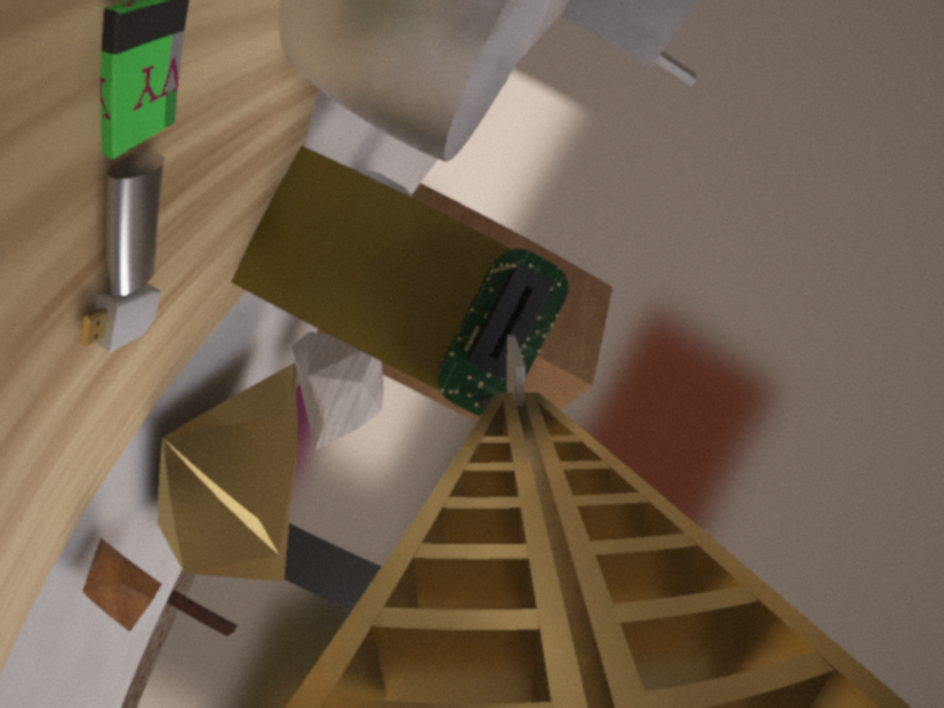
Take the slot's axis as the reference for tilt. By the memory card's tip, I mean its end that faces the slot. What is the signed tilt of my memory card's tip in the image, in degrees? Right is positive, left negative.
5°

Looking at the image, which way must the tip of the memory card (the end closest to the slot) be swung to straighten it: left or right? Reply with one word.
left

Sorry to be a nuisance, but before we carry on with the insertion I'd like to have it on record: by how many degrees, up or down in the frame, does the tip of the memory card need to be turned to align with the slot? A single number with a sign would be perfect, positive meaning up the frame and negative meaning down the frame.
-10°

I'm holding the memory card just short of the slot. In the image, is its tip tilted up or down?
Up

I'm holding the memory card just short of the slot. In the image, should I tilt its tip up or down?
Down

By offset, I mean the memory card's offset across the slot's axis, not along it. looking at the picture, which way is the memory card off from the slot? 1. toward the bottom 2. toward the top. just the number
1

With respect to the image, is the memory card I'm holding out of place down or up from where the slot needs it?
down

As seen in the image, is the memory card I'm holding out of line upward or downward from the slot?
downward

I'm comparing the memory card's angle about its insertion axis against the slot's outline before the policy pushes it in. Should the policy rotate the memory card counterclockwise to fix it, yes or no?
No.

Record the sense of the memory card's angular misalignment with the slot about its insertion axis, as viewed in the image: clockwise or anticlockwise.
anticlockwise

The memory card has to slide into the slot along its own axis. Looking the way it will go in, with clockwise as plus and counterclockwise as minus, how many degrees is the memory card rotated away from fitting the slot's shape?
-28°

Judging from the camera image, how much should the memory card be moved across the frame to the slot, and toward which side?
2.0 mm toward the right

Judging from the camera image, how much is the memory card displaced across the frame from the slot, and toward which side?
2.0 mm toward the left

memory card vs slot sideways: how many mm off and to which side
2.0 mm, left
